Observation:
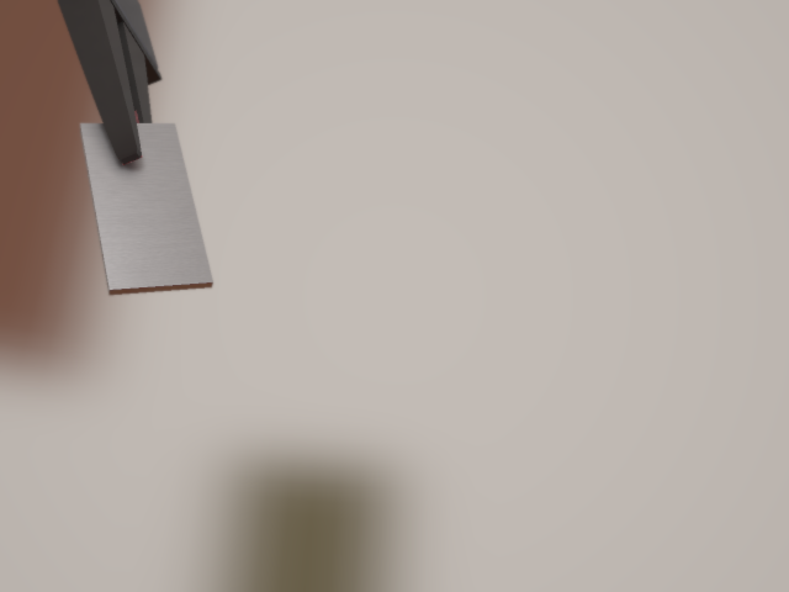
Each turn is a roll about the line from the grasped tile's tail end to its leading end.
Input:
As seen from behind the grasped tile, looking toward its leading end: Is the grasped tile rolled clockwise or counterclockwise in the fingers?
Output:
Counterclockwise
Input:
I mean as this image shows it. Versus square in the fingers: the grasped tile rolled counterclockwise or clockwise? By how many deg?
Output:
Clockwise, 30°
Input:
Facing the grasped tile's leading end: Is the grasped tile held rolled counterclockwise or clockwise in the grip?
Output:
Clockwise
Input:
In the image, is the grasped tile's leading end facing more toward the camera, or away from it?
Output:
Toward
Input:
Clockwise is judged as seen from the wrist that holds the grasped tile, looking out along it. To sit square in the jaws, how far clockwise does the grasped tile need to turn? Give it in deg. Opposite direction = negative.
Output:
+30
